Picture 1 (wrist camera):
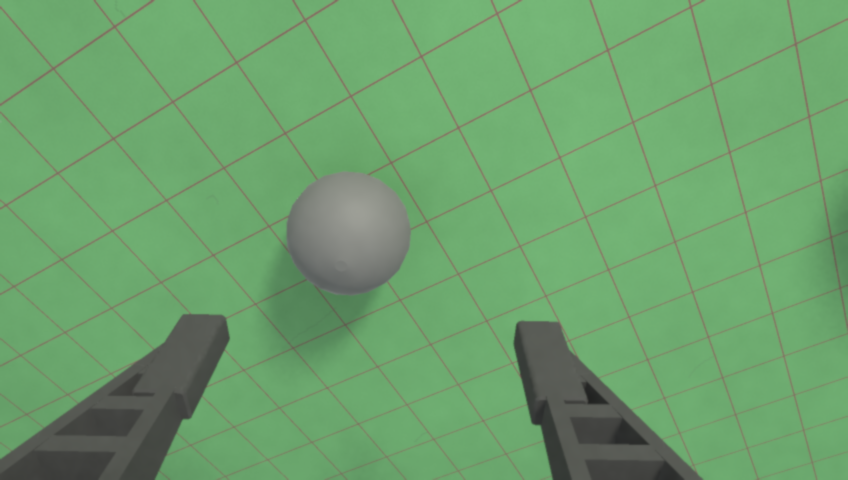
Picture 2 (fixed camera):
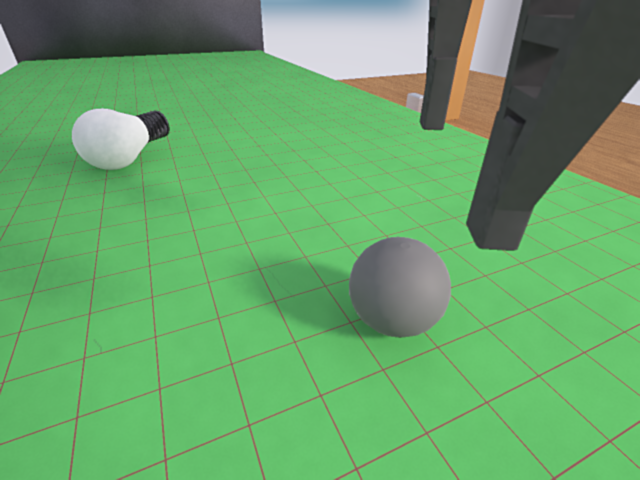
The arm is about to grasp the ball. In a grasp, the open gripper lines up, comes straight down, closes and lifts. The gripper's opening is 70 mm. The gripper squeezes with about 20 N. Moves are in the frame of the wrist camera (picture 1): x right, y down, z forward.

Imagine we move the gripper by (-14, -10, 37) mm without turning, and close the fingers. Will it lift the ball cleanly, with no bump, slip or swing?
No.

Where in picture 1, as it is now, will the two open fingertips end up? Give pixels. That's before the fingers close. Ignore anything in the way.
(229, 276) and (451, 281)

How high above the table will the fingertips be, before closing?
47 mm
